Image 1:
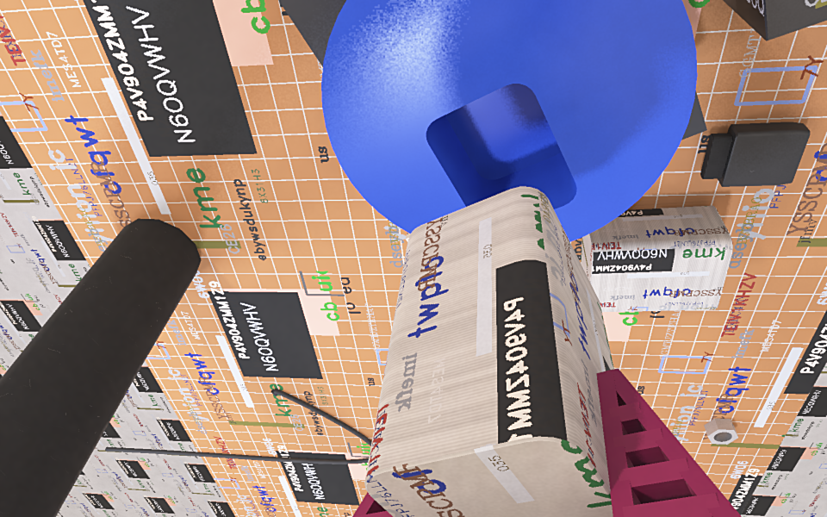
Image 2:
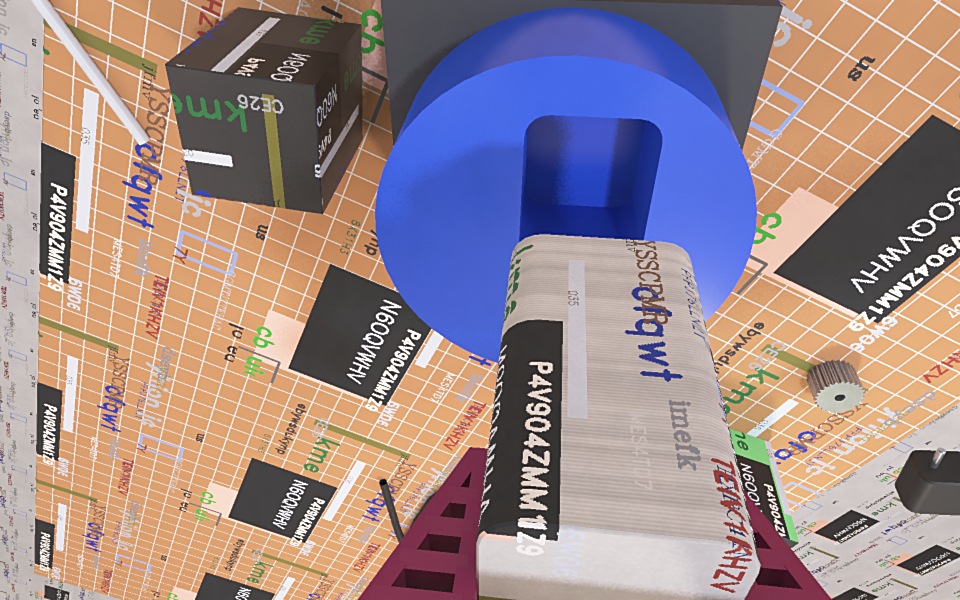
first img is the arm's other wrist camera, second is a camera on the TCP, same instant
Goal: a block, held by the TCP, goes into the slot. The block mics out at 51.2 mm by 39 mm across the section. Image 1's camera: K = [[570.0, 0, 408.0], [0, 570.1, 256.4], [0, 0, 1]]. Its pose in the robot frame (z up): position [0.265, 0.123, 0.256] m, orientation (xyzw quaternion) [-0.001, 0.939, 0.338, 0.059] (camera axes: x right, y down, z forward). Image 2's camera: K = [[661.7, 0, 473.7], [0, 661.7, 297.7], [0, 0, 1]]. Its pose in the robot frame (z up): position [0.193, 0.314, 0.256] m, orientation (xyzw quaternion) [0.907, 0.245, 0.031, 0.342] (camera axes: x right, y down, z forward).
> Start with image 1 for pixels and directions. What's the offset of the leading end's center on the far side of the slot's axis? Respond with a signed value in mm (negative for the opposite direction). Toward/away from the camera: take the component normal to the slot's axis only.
0.3

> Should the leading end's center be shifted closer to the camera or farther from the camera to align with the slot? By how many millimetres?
0.3 mm closer

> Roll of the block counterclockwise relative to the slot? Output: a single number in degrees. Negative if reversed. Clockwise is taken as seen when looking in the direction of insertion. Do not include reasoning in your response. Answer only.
0

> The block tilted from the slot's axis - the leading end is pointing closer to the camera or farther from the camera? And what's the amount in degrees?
0°
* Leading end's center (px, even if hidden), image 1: (506, 276)
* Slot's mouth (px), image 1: (502, 164)
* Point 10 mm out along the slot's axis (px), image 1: (503, 179)
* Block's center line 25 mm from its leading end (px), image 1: (508, 344)
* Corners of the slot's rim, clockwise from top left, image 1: (418, 127), (526, 75), (582, 198), (483, 235)
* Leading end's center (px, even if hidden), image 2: (590, 326)
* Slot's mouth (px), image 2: (585, 196)
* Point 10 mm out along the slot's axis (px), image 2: (586, 214)
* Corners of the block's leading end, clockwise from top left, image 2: (514, 233), (694, 244), (653, 403), (507, 391)
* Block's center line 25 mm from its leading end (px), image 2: (592, 406)
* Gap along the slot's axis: 59.8 mm
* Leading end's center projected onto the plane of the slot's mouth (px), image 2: (585, 196)
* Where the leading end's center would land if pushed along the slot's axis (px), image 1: (503, 164)
